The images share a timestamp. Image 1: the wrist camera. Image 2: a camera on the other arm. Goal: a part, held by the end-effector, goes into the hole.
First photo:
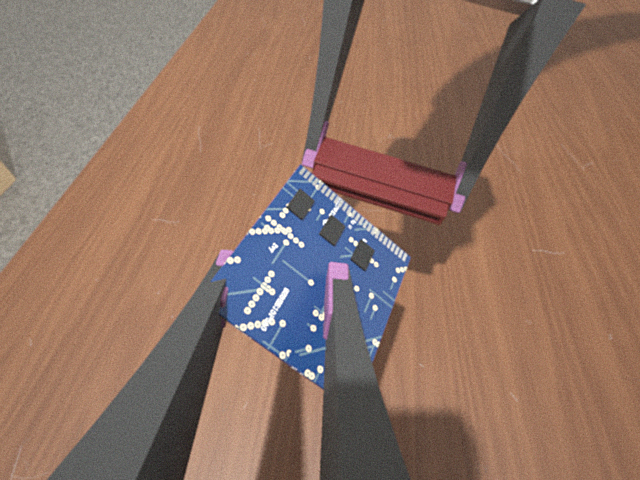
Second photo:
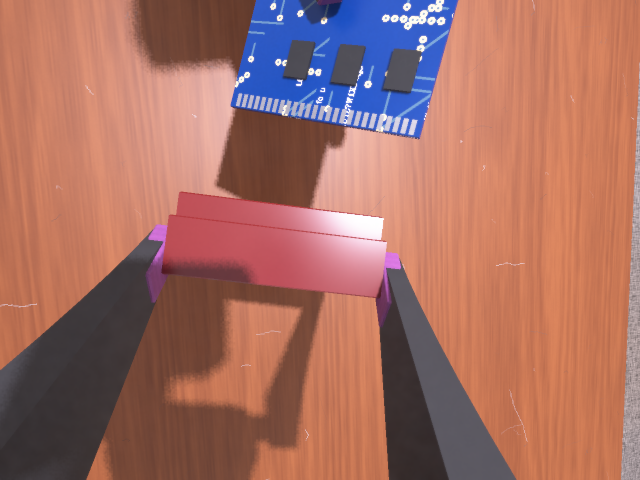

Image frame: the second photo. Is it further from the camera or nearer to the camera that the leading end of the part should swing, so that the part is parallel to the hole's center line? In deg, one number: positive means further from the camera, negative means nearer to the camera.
-6
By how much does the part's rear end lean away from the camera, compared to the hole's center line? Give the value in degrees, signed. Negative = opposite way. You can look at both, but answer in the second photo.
-6
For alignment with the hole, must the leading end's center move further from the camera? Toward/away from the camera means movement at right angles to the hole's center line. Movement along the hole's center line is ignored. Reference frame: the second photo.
yes
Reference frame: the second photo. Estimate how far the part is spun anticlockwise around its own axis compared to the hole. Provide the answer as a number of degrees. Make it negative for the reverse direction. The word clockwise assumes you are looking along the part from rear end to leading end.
-25
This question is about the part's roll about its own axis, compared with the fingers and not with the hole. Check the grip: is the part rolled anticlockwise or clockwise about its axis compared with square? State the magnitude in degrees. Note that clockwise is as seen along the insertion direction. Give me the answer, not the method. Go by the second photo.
clockwise, 26°
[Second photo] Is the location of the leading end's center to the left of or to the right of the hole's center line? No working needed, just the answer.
right
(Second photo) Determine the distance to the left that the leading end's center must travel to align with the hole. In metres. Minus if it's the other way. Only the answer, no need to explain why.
0.0062
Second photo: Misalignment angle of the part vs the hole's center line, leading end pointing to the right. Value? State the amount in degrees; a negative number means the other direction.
-8
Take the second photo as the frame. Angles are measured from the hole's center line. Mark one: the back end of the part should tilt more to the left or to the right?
left
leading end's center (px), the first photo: [356, 213]
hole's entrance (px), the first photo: [376, 200]
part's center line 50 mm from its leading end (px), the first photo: [296, 324]
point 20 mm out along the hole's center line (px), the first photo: [365, 237]
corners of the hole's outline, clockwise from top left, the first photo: [315, 179], [440, 218], [437, 222], [314, 184]
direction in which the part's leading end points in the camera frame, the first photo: [0.41, -0.69, 0.59]
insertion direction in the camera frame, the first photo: [0.29, -0.80, 0.53]
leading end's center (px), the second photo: [316, 121]
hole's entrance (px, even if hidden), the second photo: [283, 205]
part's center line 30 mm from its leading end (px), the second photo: [346, 7]
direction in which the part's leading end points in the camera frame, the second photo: [-0.26, 0.96, 0.06]
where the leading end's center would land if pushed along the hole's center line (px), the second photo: [306, 202]
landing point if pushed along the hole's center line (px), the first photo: [369, 172]
